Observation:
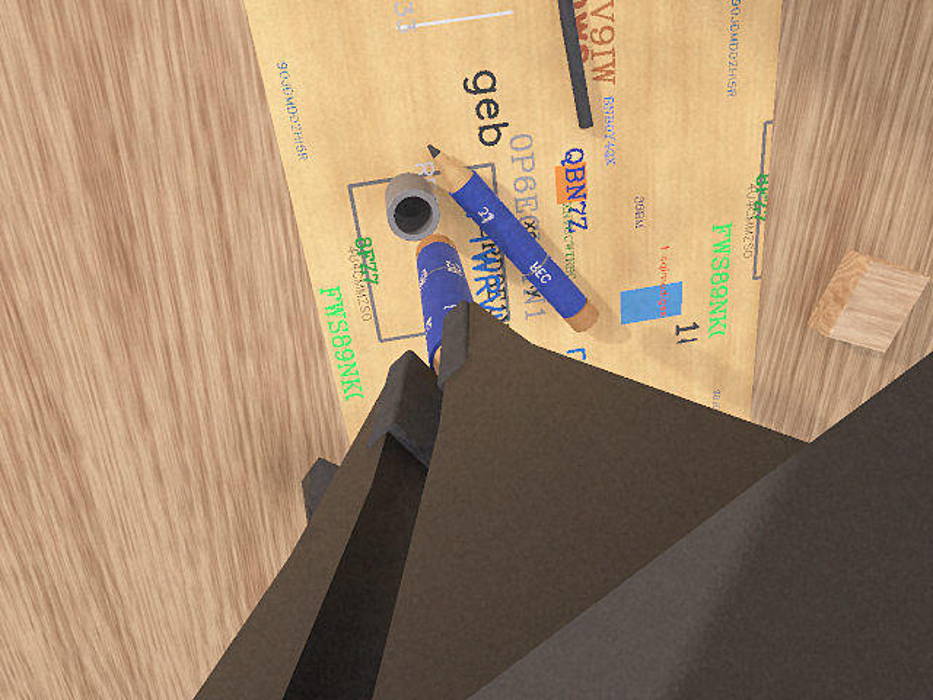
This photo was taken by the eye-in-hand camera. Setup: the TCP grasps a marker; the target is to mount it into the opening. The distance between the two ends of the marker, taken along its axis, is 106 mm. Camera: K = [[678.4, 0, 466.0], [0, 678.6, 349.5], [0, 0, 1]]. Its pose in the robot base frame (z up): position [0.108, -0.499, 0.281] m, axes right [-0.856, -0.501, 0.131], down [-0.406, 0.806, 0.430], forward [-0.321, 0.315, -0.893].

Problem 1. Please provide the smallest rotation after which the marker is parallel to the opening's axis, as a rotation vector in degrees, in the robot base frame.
[-1, -2, 0]
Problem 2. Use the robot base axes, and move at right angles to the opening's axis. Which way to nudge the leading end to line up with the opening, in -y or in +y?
-y
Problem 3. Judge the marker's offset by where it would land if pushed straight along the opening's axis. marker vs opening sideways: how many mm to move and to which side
4 mm, left
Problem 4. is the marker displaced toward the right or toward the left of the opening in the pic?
toward the right
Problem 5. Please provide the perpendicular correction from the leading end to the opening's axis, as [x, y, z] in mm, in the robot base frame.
[7.2, -1.4, 0.0]
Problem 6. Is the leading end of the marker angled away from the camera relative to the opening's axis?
yes
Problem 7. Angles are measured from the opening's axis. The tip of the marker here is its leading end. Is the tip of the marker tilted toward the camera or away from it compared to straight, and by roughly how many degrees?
Away from the camera, 2°
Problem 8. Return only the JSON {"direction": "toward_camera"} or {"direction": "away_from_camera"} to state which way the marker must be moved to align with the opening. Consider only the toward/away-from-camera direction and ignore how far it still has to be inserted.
{"direction": "toward_camera"}
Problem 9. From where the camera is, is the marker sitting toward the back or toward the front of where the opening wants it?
back
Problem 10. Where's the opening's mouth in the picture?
x=413, y=215
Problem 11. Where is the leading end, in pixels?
x=436, y=253
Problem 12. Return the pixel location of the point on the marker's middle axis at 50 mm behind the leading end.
x=447, y=304
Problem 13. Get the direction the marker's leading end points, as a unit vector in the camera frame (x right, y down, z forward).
[-0.10, -0.40, 0.91]
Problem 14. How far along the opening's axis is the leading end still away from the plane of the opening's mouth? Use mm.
Unclear from nearly end-on: probably 23 to 50 mm. A look from the side would settle it.
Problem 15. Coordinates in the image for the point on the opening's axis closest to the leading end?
x=419, y=240
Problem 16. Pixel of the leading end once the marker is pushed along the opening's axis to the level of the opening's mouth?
x=428, y=228
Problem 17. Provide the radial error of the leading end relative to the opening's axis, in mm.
7 mm
